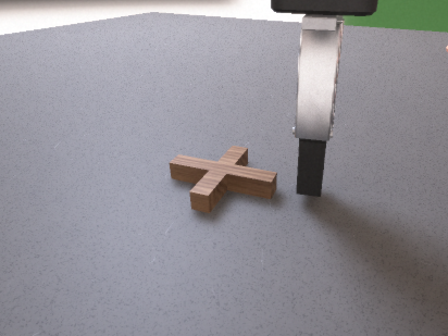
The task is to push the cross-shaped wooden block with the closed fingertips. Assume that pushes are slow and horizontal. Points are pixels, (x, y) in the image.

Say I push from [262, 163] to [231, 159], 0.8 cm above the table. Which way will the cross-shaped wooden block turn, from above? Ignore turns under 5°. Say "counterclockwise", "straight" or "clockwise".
counterclockwise
